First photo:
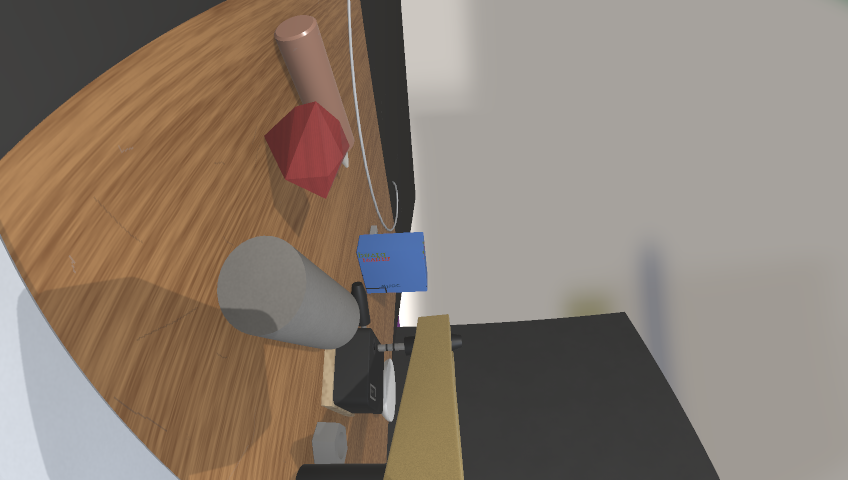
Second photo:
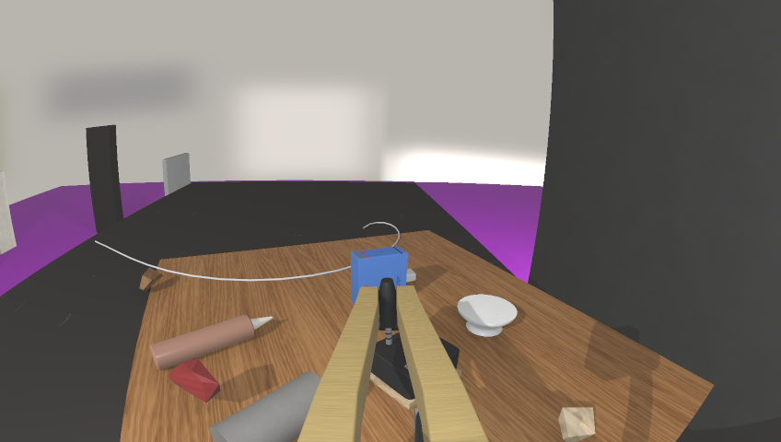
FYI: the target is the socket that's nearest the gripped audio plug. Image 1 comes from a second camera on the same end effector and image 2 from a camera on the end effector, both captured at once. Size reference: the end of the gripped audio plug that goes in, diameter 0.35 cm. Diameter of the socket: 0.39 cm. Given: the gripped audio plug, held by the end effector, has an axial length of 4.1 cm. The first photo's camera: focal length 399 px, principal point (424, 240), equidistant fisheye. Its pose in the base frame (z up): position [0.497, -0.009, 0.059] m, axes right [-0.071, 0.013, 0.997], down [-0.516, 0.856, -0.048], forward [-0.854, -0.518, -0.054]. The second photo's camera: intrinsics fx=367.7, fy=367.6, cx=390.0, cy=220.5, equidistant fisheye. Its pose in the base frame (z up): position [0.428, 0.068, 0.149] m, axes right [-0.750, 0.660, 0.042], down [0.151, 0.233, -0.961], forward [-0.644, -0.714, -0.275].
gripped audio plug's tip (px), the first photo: (377, 348)
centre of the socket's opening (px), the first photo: (374, 346)
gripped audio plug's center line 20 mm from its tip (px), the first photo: (417, 345)
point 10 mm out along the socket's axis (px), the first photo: (394, 346)
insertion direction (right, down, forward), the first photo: [-1.00, 0.05, 0.05]
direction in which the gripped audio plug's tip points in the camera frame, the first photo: [-0.99, 0.11, 0.07]
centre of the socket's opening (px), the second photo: (388, 345)
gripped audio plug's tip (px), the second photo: (388, 343)
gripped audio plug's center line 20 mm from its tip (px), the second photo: (388, 314)
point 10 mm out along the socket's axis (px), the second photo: (389, 331)
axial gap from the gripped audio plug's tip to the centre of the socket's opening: 2.1 mm
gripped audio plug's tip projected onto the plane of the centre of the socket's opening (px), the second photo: (388, 346)
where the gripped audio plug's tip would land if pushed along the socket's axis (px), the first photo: (373, 348)
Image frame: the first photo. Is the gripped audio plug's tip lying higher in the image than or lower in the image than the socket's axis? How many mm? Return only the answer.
lower, 0.9 mm
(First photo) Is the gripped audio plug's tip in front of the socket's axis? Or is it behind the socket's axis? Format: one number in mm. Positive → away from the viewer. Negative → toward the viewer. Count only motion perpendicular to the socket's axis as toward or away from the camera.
-1.6
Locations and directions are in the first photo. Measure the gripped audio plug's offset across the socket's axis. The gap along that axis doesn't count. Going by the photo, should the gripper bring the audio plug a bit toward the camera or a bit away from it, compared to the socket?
A bit away from the camera, 1.6 mm.
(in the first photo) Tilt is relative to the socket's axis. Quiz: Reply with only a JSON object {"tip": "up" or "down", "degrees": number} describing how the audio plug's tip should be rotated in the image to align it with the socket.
{"tip": "up", "degrees": 3}
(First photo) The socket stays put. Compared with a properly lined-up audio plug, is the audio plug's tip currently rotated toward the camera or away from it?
The tip is rotated 2° away from the camera.
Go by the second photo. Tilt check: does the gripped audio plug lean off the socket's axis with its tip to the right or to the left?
right
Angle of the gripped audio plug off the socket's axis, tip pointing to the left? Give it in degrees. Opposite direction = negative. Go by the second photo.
-4
